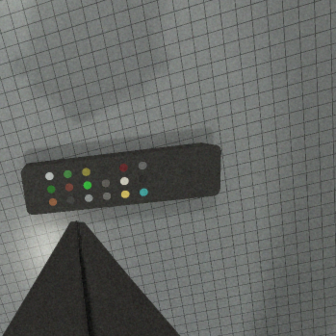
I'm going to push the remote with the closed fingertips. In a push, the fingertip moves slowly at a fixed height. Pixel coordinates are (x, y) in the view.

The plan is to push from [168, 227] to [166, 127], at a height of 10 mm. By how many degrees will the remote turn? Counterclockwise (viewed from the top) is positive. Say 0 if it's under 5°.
40

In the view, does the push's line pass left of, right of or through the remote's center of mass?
Right of it

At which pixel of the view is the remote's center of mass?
[117, 178]

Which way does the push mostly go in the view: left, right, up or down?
up
